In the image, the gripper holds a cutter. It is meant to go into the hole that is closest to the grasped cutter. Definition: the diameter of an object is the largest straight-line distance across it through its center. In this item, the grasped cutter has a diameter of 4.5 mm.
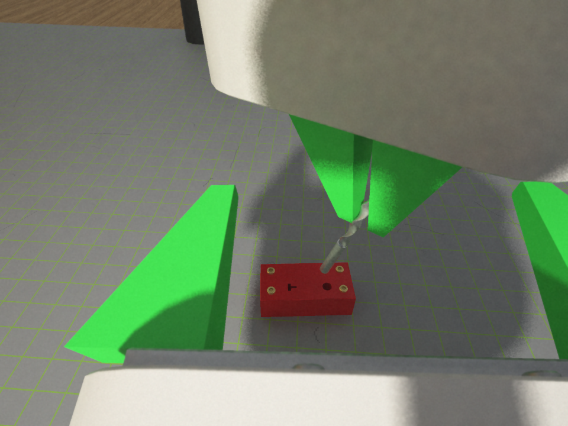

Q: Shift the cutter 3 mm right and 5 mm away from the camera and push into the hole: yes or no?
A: No. Swing the cutter's top 15° left and 7° away from the camera, pivoting on its lower end. Then make that move, and slide it straight in.
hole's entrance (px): (327, 286)
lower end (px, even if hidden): (324, 269)
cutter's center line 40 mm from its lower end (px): (357, 220)
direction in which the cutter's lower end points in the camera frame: [-0.24, 0.59, 0.77]
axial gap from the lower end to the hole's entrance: 19 mm
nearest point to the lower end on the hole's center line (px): (330, 262)
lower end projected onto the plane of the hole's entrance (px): (320, 293)
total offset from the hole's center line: 6 mm
